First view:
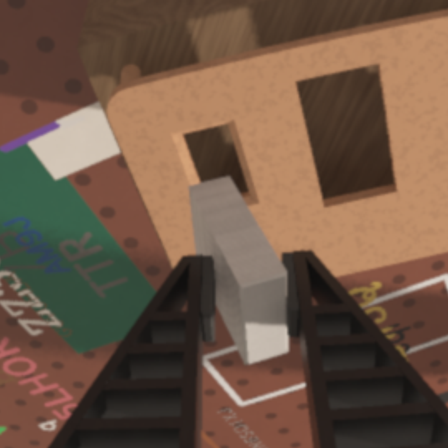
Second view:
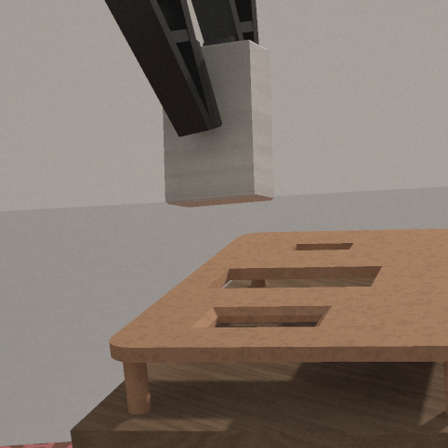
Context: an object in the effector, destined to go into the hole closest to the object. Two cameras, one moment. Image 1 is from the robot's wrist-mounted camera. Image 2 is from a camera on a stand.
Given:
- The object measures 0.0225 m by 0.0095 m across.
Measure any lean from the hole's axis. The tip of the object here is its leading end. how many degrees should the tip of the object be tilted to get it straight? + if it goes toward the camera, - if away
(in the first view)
+5°
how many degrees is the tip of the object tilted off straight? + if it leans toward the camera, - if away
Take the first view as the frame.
-5°
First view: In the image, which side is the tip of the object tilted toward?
Left
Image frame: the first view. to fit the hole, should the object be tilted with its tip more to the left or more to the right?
right
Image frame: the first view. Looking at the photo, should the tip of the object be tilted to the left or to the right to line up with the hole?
To the right.
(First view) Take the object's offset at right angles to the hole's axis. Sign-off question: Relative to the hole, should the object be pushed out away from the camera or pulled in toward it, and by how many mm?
Out away from the camera, 8 mm
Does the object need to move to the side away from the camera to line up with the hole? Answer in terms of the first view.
Yes
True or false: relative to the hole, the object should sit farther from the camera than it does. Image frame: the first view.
True
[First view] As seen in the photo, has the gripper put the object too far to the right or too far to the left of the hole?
It has put it too far to the left.
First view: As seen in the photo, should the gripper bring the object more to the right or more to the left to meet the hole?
It should bring it more to the right.
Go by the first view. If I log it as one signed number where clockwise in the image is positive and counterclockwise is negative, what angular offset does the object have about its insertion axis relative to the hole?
12°
